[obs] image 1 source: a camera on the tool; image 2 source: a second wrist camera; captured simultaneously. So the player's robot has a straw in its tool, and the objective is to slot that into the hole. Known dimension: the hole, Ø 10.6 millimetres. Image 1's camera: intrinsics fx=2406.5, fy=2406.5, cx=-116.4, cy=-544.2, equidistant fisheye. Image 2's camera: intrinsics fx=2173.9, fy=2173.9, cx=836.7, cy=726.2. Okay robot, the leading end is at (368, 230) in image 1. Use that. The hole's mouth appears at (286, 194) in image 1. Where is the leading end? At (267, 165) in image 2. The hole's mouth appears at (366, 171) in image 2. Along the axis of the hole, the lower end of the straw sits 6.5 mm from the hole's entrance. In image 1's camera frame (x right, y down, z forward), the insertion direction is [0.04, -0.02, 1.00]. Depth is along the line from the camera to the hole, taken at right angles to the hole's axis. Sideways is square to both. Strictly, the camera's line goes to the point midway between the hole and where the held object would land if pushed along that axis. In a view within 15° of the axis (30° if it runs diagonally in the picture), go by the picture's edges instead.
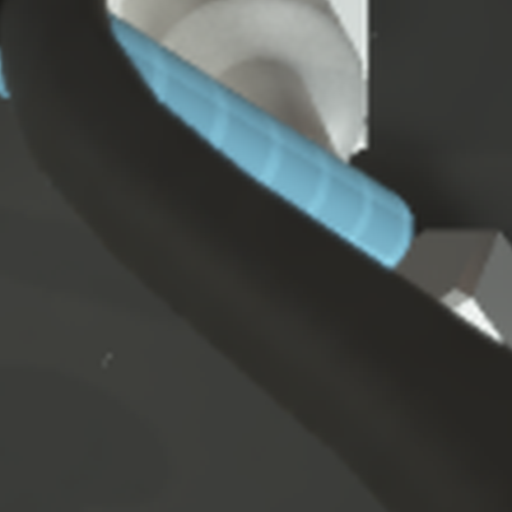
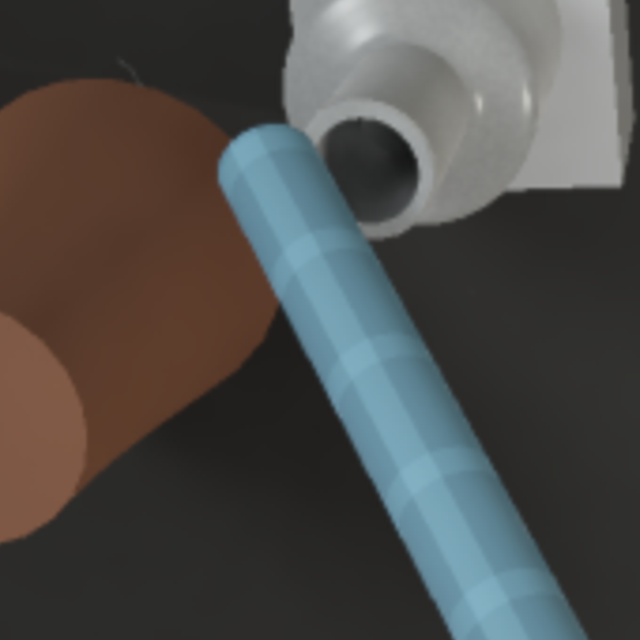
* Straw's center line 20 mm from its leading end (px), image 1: (311, 198)
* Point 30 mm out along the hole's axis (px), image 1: (321, 292)
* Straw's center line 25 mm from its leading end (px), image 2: (361, 340)
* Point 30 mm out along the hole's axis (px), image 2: (315, 250)
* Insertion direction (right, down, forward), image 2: [-0.04, -0.46, 0.89]
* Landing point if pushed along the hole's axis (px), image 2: (279, 150)
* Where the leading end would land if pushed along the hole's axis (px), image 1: (360, 211)
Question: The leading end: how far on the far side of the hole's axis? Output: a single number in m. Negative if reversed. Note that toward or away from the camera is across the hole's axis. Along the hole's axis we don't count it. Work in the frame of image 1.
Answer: 0.005
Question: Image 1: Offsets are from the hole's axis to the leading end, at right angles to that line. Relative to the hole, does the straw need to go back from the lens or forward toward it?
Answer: Forward toward the lens, 5 mm.
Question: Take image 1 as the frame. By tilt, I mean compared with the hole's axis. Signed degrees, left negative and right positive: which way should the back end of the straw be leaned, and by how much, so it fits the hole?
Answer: +12.5°
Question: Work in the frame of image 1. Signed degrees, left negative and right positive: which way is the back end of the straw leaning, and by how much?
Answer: -12.5°
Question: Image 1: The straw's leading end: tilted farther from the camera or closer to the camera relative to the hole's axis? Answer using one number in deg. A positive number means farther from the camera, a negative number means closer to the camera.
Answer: 37.3
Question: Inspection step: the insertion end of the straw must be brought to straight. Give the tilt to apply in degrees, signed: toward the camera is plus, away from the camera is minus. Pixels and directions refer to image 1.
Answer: 37.3°
